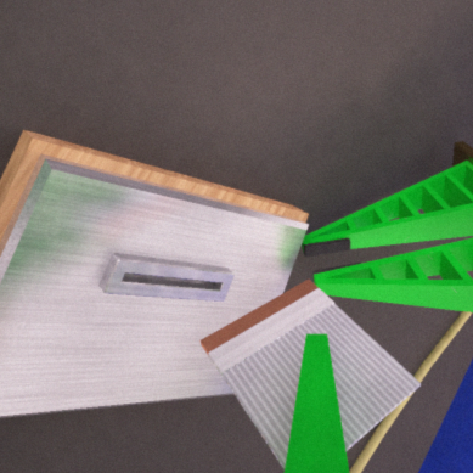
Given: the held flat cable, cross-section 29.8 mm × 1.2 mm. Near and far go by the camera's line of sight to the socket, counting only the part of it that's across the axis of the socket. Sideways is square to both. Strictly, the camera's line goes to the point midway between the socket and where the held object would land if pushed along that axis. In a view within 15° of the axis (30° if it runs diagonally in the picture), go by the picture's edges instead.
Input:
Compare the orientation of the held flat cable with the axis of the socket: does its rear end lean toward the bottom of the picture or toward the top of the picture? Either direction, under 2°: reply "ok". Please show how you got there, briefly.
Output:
Leading end at [258, 309]
30 mm back along its center line: [343, 405]
If it were straight, that would be at [350, 385]
The difference has a component of 20.0 px toward the bottom of the picture
At about 5.81 px/mm, that's 20.0 / 5.81 = 3.4 mm
Its rear end leans asin(3.4 / 30) = 7° that way, so its leading end points toward the top of the picture
Final answer: Down

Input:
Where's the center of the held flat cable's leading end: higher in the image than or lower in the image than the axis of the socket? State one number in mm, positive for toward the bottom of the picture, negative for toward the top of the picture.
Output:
-8.2

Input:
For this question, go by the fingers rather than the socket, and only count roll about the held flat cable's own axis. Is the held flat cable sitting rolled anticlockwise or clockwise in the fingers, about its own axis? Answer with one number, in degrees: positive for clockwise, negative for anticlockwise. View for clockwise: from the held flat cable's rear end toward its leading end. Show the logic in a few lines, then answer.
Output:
Across its leading end, its midline runs from [200, 341] to [308, 280]
Square in the fingers, that would run from [200, 342] to [308, 280]
So it's rolled about 0°
Final answer: 0

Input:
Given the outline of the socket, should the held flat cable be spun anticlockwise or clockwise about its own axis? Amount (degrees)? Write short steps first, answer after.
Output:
Across its leading end, its midline runs from [200, 341] to [308, 280]
Matched to the socket, that would run from [208, 306] to [300, 311]
So it's rolled about 35° anticlockwise
Final answer: Clockwise, 35°
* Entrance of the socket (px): [176, 282]
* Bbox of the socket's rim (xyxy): [122, 273, 223, 290]
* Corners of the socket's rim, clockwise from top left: [125, 273], [223, 283], [220, 290], [122, 282]
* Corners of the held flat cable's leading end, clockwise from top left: [200, 339], [308, 279], [308, 282], [201, 343]
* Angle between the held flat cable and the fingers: 38°
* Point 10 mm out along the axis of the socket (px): [194, 300]
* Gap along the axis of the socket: 28.4 mm
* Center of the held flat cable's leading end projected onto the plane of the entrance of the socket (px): [200, 260]
